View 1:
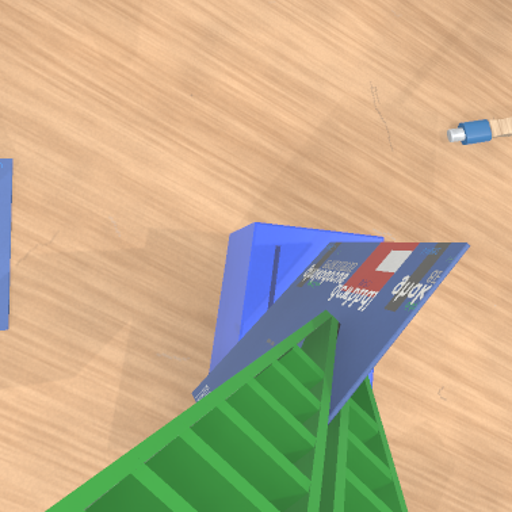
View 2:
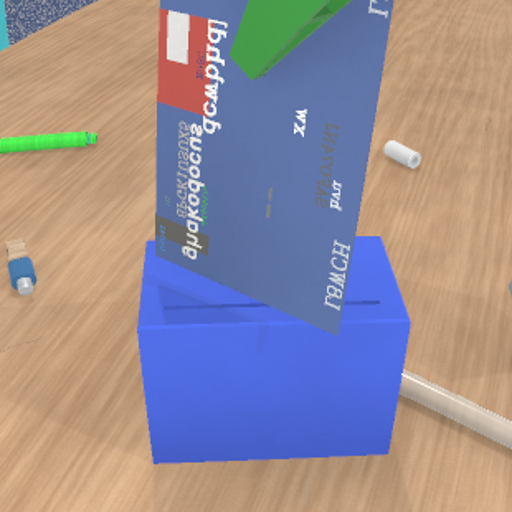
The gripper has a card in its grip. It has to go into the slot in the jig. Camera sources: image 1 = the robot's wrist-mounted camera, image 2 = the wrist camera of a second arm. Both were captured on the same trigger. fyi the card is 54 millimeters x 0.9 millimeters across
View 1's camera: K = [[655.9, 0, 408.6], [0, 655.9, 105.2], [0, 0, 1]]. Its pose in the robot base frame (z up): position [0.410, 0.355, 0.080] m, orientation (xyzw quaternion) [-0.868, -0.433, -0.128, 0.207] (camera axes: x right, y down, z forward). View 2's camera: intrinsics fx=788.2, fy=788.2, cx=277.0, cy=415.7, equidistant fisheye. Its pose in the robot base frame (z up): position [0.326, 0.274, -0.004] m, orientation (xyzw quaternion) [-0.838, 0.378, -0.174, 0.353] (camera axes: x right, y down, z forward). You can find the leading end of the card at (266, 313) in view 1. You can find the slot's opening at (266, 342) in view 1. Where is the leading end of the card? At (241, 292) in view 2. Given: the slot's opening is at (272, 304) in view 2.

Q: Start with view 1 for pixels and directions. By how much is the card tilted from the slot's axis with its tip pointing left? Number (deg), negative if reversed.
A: 0
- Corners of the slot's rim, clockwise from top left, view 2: (166, 306), (376, 300), (377, 304), (166, 309)
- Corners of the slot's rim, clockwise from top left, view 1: (275, 248), (280, 248), (255, 444), (250, 444)
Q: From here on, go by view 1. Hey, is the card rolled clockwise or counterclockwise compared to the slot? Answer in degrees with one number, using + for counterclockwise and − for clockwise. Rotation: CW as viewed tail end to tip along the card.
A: -37
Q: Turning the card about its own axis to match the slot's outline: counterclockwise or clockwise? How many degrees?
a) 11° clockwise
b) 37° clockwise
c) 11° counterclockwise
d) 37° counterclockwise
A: d
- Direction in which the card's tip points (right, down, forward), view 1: [-0.40, 0.18, 0.90]
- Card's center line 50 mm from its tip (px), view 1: (313, 337)
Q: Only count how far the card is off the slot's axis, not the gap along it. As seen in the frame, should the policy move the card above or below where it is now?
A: Below
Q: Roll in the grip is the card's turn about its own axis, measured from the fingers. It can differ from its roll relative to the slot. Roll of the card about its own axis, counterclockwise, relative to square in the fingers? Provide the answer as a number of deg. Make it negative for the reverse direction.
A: 0
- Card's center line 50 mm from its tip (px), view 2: (257, 99)
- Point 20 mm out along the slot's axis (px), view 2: (274, 236)
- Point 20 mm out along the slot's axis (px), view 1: (282, 347)
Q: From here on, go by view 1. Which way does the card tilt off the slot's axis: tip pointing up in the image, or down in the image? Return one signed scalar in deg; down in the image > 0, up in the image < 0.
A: -4
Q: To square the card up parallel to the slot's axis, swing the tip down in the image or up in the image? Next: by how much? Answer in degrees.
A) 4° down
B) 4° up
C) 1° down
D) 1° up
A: A
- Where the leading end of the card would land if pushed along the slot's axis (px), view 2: (241, 310)
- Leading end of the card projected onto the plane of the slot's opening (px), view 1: (262, 313)
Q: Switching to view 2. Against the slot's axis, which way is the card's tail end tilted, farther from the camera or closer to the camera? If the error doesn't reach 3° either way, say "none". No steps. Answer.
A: none
